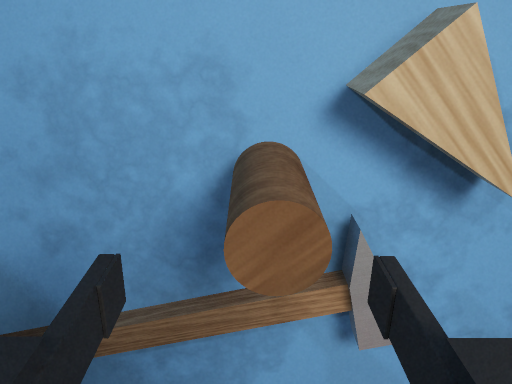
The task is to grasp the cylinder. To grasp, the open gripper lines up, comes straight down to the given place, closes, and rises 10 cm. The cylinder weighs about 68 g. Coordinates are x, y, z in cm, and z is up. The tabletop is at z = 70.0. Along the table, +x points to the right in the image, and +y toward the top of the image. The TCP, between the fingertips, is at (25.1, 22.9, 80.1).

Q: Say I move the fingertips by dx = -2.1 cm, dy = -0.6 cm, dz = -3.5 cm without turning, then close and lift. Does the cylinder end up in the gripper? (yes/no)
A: no

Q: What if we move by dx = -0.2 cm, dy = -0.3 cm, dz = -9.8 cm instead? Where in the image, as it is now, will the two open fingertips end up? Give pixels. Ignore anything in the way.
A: (170, 185) and (318, 187)

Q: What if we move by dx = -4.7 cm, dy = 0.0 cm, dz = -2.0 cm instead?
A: (16, 250) and (236, 251)

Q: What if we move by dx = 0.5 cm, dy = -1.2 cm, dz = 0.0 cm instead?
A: (141, 307) and (380, 308)

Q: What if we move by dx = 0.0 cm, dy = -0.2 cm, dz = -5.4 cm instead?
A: (157, 215) and (337, 217)

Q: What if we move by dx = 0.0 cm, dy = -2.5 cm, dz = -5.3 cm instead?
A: (161, 260) and (335, 261)

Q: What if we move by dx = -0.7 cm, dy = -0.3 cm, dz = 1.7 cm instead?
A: (84, 316) and (361, 317)

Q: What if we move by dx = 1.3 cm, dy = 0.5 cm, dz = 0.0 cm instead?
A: (160, 264) and (409, 265)

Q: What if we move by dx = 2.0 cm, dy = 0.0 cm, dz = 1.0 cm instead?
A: (178, 293) and (441, 295)
